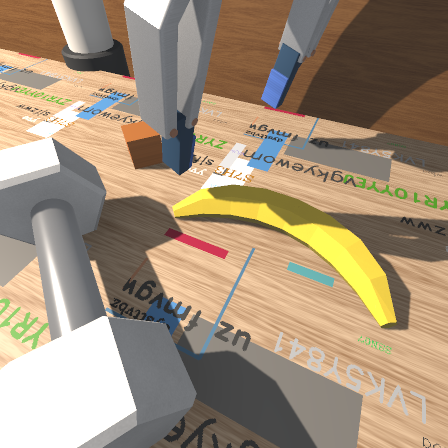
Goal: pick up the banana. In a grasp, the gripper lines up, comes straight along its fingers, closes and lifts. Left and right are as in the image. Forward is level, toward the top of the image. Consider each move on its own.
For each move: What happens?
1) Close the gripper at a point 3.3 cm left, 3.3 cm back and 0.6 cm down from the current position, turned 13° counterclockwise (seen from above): The fingers miss it, and close on air.
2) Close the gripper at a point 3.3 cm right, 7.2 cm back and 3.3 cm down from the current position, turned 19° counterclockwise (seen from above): It's held firmly, and lifts cleanly.
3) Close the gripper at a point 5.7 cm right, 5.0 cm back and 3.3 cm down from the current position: It's held firmly, and lifts cleanly.
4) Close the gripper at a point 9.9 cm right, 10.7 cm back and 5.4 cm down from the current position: A finger hits the table on the way in.
